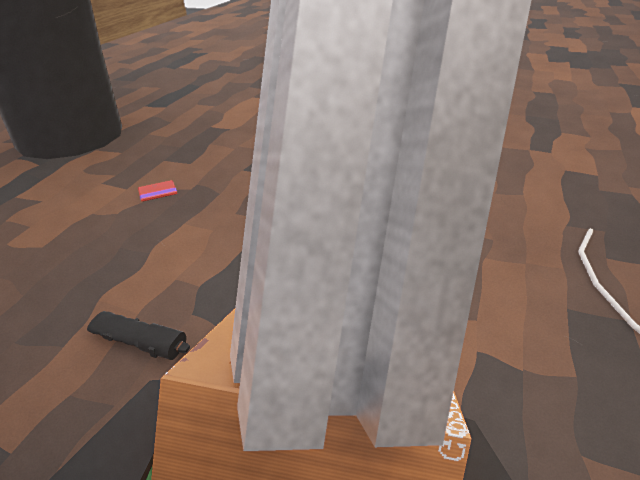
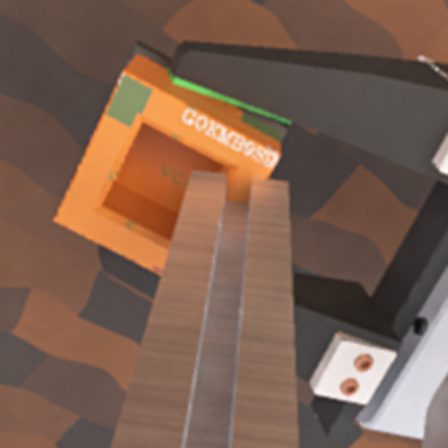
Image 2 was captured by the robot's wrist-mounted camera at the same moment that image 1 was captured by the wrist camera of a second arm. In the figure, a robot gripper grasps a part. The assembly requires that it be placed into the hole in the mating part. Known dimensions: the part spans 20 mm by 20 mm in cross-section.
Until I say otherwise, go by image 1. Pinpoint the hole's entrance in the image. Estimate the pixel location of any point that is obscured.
(327, 346)
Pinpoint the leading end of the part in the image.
(322, 394)
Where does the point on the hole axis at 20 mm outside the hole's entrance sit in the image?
(347, 215)
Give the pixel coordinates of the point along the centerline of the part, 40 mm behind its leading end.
(377, 32)
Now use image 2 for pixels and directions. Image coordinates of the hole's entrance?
(164, 189)
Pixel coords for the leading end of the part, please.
(234, 221)
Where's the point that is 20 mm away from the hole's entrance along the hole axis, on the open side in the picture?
(152, 220)
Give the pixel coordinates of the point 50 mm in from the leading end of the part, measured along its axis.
(222, 322)
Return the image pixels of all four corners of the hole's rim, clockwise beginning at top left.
(141, 122), (230, 170), (185, 251), (99, 208)
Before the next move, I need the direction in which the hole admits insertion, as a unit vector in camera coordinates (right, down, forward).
[0.05, -0.45, 0.89]
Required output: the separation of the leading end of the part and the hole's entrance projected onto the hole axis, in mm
0.6 mm
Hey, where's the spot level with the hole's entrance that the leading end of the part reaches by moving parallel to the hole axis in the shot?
(234, 220)
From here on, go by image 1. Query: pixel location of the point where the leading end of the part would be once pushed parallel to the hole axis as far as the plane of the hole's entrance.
(321, 399)
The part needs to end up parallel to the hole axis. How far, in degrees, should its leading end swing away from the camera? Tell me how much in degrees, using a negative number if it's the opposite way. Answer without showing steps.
0
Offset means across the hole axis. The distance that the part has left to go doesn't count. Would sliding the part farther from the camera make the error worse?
No
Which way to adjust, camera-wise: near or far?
Far.
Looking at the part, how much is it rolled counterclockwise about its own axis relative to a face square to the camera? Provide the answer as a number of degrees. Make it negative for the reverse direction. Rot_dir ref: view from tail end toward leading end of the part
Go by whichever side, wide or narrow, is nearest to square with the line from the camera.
19
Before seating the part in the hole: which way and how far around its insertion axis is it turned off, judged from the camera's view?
counterclockwise 21°
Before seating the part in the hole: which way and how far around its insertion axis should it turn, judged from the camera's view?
clockwise 21°
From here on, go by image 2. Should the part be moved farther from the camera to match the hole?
No
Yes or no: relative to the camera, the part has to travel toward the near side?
Yes
